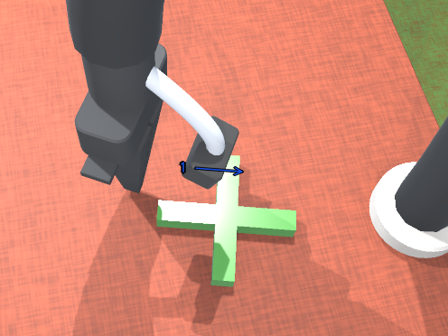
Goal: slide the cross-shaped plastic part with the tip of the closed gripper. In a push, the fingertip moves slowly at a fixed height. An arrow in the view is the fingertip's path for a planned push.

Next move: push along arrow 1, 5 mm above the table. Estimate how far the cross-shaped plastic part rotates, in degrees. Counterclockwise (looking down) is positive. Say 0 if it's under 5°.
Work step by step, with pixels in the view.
The push goes from [195, 168] to [241, 171].
In the view, it goes mostly right.
The center of mass is at [225, 218].
The push's line passes above the center of mass.
Pushing right, above the center of mass, turns it clockwise.
Answer: -24
